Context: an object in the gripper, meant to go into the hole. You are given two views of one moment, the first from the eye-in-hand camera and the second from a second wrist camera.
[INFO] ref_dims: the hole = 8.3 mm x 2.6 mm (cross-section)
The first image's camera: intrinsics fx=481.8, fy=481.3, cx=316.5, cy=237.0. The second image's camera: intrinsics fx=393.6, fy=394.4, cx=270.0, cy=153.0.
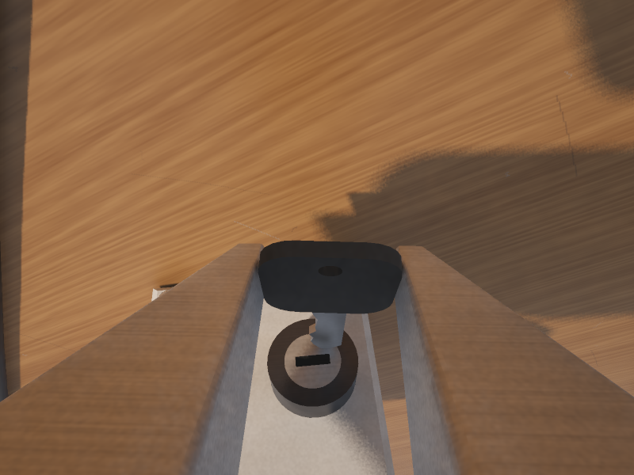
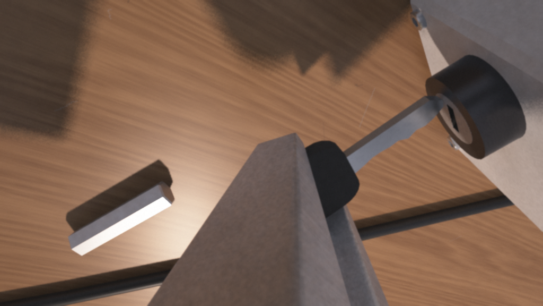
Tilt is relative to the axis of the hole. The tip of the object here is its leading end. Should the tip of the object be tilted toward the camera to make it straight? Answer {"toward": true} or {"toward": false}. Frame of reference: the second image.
{"toward": true}
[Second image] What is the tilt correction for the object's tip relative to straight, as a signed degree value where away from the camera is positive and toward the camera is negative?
-4°
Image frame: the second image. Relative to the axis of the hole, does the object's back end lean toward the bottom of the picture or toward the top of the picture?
Down
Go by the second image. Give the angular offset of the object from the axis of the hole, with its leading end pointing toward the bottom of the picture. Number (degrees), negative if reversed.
-4
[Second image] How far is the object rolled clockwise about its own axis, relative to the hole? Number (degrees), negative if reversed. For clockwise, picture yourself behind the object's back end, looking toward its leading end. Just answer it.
7
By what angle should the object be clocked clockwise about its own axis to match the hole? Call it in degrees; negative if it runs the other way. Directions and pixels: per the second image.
-7
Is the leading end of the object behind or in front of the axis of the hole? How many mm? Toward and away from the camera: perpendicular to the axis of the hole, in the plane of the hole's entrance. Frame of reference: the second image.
0.0 mm
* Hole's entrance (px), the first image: (312, 360)
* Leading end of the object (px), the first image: (325, 344)
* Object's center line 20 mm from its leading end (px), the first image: (326, 315)
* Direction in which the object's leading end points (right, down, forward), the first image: [-0.01, 0.49, 0.87]
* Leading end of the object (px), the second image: (440, 101)
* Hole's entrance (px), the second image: (453, 118)
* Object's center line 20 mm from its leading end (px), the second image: (368, 150)
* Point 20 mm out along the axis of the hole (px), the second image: (376, 163)
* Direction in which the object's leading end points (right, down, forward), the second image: [0.82, -0.57, -0.06]
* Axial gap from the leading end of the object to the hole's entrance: 0.3 mm
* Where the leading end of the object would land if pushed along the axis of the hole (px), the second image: (441, 100)
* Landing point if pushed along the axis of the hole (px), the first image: (325, 344)
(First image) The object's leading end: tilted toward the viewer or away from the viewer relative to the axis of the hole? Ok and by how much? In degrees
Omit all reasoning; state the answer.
6° away
